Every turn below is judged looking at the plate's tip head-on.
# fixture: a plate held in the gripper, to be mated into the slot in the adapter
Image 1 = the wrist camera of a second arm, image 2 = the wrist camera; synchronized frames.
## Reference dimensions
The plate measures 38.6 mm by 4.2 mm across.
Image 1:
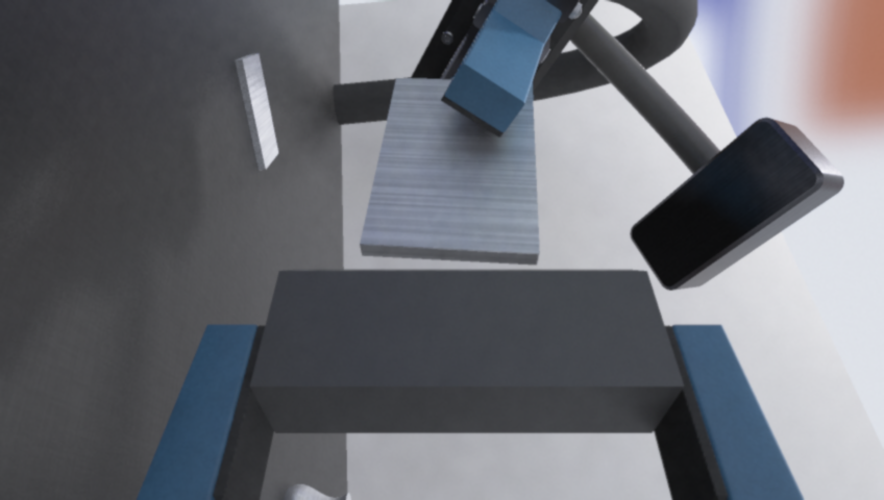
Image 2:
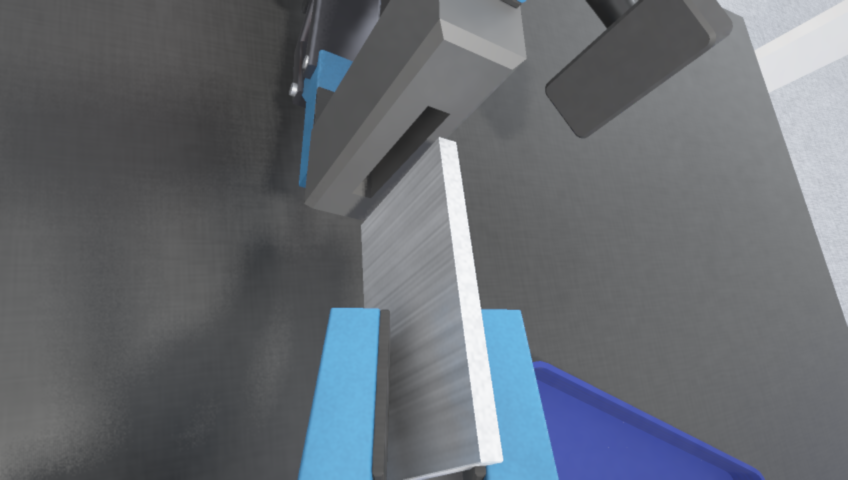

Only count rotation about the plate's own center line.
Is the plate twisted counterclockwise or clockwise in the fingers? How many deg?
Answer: Counterclockwise, 28 degrees
